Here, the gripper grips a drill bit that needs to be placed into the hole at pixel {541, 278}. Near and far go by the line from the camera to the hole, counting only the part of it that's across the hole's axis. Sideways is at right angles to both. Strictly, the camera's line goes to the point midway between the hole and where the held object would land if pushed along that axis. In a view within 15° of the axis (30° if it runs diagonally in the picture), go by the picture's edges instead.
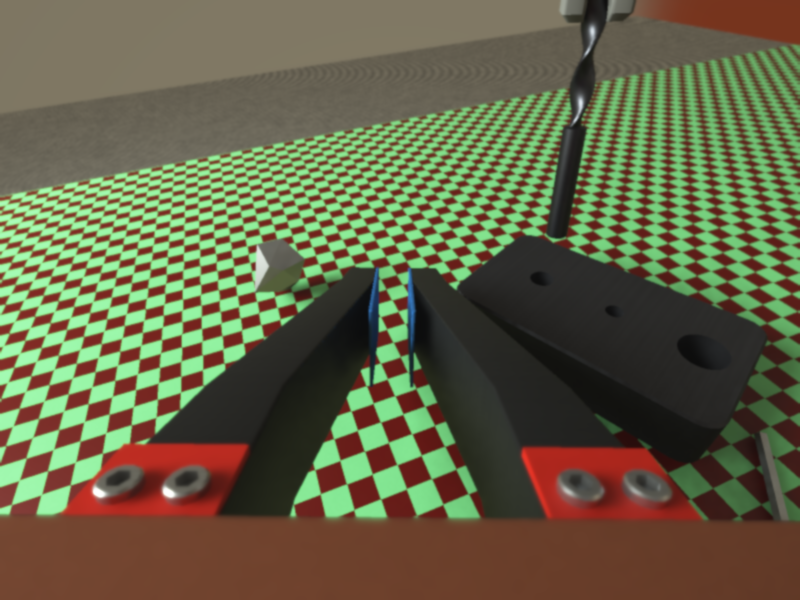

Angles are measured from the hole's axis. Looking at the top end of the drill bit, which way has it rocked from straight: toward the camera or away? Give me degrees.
Away from the camera, 14°
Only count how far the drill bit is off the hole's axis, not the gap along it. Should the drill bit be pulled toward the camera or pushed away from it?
pushed
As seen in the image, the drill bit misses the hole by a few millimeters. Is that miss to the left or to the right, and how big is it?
To the right, 1.7 mm
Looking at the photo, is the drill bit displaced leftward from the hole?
No
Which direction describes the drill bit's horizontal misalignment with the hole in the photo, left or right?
Right
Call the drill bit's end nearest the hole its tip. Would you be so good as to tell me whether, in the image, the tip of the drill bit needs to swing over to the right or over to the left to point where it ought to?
It needs to swing 2° over to the left.
